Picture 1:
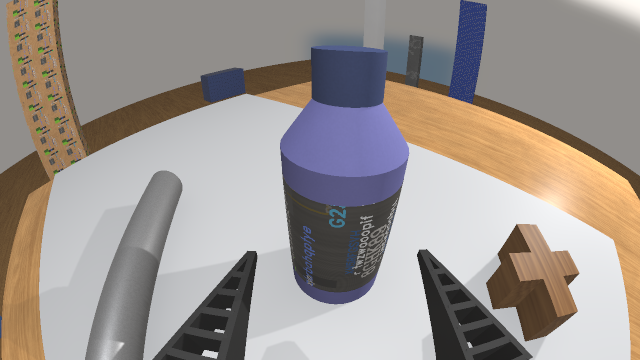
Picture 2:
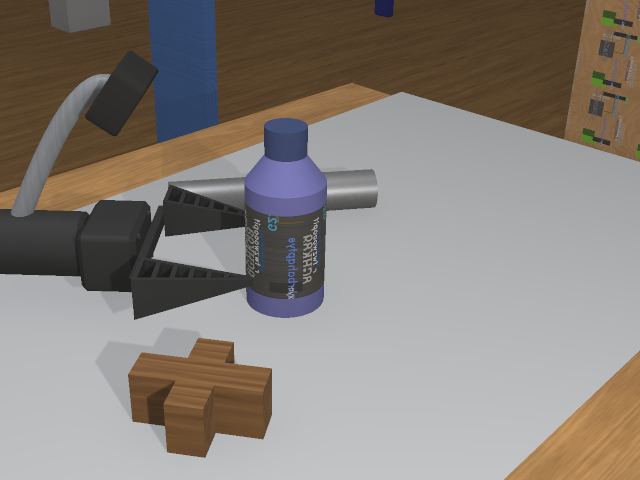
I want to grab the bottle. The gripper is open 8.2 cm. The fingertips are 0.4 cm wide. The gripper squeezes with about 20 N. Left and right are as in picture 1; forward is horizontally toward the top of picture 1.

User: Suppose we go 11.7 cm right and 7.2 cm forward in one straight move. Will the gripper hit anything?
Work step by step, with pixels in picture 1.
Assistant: Path of the gripper's tip: (339, 255) to (473, 176)
Height above the table: 3.7 cm to 3.7 cm
After 1.9 cm, a finger hits the bottle at (291, 242).
Answer: Yes
